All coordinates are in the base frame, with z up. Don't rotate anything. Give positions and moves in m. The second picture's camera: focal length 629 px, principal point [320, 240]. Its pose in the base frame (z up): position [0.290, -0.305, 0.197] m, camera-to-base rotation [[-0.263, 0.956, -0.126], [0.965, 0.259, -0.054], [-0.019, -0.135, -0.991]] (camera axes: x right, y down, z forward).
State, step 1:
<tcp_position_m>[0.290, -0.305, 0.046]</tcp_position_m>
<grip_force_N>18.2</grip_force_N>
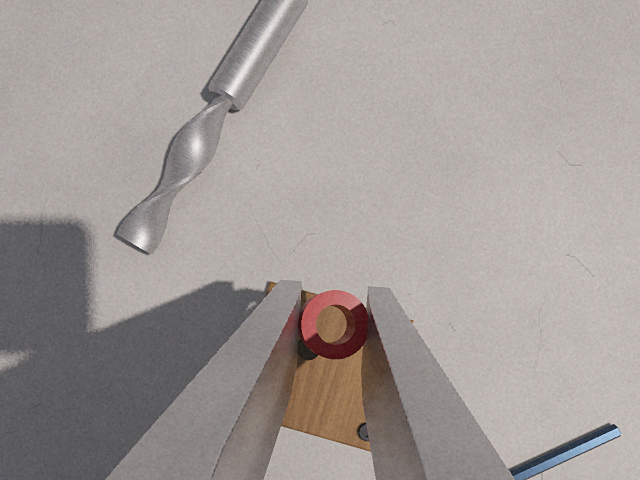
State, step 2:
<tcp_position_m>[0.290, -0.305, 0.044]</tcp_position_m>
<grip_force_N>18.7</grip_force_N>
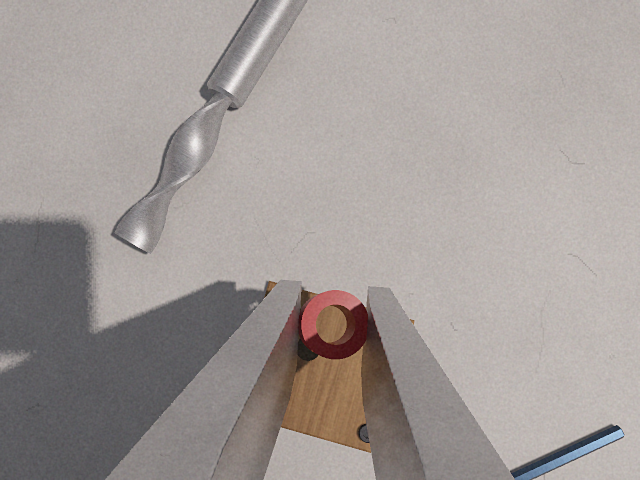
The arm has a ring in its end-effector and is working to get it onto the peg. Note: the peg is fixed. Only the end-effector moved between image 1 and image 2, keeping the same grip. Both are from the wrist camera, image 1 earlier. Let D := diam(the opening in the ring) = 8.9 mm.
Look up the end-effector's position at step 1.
[0.290, -0.305, 0.046]

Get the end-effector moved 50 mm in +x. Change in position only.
[0.050, 0.000, 0.000]
